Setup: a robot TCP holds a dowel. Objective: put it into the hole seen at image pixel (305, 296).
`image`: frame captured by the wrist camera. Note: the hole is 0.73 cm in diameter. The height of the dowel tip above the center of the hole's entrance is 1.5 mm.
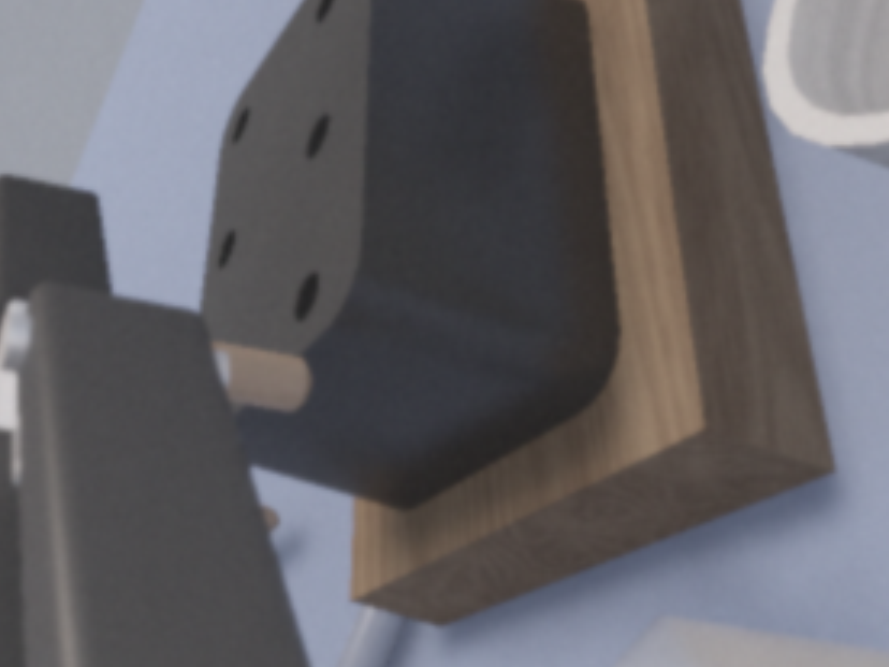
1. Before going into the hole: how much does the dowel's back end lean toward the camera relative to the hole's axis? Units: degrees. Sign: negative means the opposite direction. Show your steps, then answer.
Tip at [302, 386]
10 mm back along its center line: [230, 372]
If it were straight, that would be at [232, 364]
The difference has a component of 0.7 px toward the camera
At about 2.53 px/mm, that's 0.7 / 2.53 = 0.3 mm
Its back end leans asin(0.3 / 10) = 2° that way, so its tip points away from the camera
So: 2
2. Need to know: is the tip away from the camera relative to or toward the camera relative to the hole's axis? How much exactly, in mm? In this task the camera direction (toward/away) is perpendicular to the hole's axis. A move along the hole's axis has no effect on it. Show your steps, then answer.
Tip at [302, 386], hole at [305, 296]
Gap along the axis ≈ 1.5 mm
Pushed straight in, it lands at [312, 389]
Its miss has a component of 36.7 px toward the camera
Scale that way ≈ 2.82 px/mm
Offset = 36.7 / 2.82 = 13.0 mm
So: 13.0 mm toward
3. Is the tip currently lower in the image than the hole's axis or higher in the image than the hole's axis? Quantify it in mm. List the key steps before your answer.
Tip at [302, 386], hole at [305, 296]
Gap along the axis ≈ 1.5 mm
Pushed straight in, it lands at [312, 389]
Its miss has a component of 86.1 px down in the image
Scale that way ≈ 7.37 px/mm
Offset = 86.1 / 7.37 = 11.7 mm
So: 11.7 mm lower
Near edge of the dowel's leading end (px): [309, 389]
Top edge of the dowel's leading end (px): [306, 368]
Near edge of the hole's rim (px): [315, 298]
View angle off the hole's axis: 69°
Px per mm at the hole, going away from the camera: 2.6
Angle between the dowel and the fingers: 90°
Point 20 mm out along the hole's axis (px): [174, 254]
